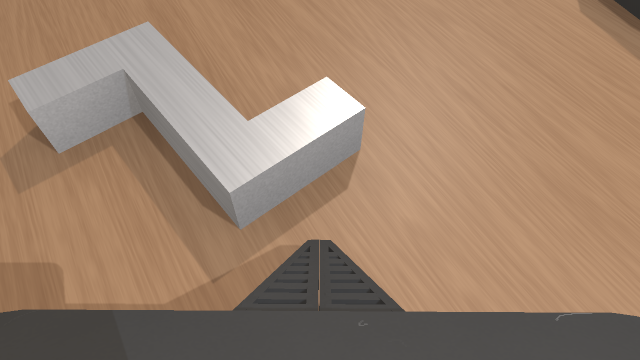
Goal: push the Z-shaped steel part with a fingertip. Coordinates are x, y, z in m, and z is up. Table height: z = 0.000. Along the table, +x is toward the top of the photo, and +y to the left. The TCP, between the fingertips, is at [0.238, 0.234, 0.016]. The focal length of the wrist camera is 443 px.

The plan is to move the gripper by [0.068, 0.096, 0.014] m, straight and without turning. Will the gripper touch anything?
Yes.

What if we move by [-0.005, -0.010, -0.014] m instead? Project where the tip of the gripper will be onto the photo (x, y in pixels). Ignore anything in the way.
[344, 279]

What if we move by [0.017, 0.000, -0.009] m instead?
[319, 223]
